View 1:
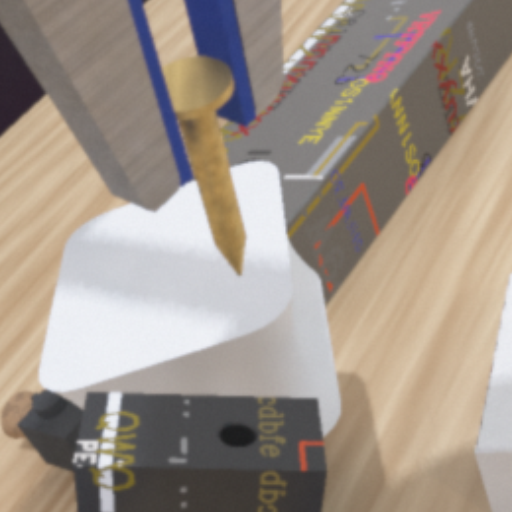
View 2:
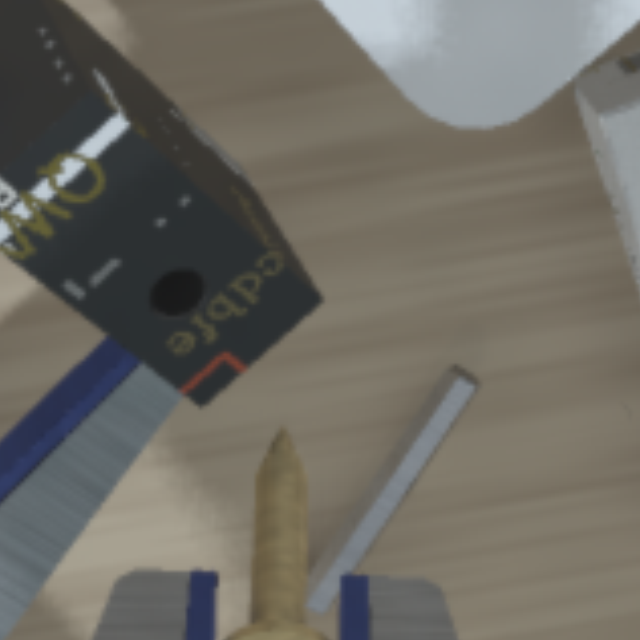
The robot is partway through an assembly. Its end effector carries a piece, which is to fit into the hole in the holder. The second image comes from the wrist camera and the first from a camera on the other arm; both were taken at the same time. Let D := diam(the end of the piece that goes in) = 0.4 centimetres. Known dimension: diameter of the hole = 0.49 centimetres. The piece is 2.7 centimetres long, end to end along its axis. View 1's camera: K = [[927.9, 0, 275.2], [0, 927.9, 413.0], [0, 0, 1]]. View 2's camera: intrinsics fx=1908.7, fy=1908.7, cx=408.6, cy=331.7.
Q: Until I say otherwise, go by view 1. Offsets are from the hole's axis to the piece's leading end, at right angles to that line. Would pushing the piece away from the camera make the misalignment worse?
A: Yes
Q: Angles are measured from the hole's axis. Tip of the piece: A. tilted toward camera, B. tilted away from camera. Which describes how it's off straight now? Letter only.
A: B
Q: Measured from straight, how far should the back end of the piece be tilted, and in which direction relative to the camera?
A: 16°, away from the camera
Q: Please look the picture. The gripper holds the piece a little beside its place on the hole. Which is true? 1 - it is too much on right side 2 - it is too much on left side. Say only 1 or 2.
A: 2
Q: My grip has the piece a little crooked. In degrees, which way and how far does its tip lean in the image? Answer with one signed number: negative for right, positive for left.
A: -13°
